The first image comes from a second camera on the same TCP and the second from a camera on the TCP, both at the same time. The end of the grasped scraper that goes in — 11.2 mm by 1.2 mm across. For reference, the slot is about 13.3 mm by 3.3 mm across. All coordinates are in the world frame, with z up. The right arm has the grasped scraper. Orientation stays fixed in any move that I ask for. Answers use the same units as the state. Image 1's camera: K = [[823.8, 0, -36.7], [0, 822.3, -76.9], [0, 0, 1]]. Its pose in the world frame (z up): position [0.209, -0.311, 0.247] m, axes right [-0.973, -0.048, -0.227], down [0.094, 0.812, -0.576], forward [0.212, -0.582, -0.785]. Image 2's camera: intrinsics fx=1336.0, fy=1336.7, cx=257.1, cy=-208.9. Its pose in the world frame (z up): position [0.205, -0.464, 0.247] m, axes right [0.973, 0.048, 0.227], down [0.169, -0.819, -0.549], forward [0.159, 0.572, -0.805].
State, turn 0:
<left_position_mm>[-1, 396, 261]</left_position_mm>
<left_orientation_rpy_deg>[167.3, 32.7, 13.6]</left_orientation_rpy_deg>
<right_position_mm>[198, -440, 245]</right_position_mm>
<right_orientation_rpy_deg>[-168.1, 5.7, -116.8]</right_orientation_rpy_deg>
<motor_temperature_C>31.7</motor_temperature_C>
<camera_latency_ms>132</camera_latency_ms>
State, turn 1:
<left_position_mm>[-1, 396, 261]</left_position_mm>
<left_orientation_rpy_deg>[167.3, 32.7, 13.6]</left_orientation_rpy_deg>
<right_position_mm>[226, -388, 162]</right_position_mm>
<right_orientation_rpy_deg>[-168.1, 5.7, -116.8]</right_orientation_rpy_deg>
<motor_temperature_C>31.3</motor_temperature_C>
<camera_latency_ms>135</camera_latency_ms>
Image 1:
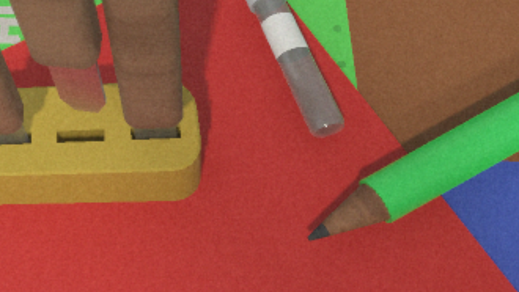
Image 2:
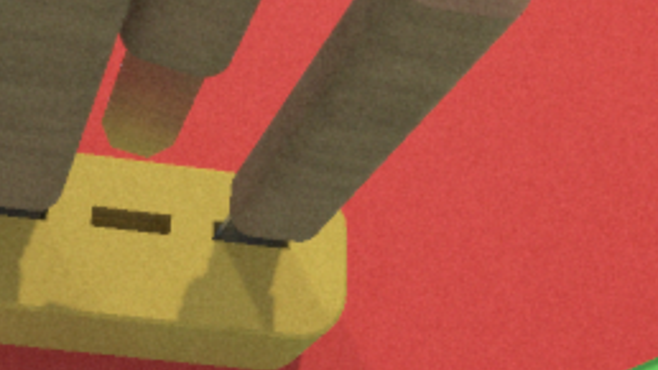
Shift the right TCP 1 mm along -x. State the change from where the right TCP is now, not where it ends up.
[-1, 0, 0]
